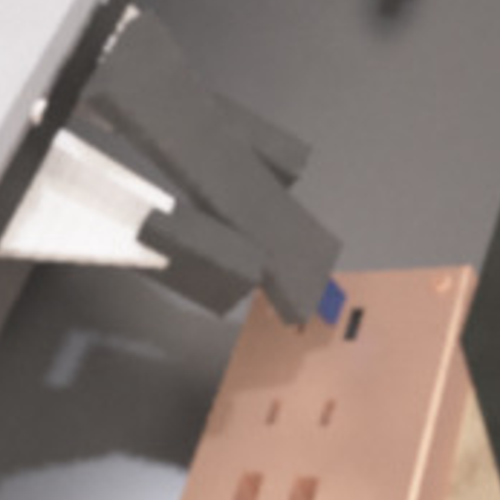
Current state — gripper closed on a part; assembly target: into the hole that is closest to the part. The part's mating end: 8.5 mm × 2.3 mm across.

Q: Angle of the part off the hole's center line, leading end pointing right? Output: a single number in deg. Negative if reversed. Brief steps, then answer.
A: Leading end at [338, 311]
50 mm back along its center line: [210, 163]
If it were straight, that would be at [240, 162]
The difference has a component of 26.1 px left
At about 4.99 px/mm, that's 26.1 / 4.99 = 5.2 mm
Its rear end leans asin(5.2 / 50) = 6° that way, so its leading end points right
Answer: 6
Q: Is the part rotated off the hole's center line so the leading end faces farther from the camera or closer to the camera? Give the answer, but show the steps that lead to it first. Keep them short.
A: If it were straight, the part would be seen about 45° from end-on
It's seen about 53° from end-on
Its rear end leans 53 - 45 = 8° farther from the camera, so its leading end points closer to the camera
Answer: Closer
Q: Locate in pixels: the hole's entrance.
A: [353, 324]
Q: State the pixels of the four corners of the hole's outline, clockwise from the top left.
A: [351, 307], [365, 307], [355, 341], [341, 341]
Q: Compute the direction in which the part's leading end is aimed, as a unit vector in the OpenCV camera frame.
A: [0.62, 0.62, 0.49]
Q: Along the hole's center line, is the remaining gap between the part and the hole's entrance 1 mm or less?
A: No
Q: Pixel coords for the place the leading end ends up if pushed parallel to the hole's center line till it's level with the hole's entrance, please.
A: [346, 324]
